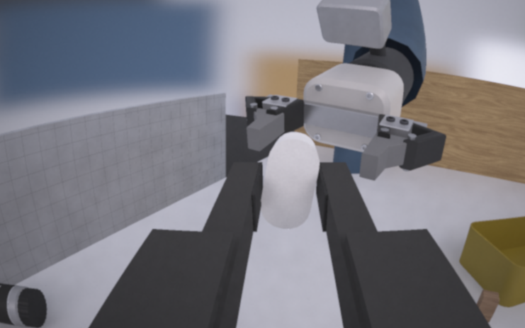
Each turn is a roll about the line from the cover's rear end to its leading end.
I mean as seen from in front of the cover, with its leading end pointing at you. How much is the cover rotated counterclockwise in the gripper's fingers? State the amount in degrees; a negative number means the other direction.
10
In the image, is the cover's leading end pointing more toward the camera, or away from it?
Away
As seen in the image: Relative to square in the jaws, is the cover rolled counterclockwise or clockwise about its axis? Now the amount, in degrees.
Clockwise, 10°
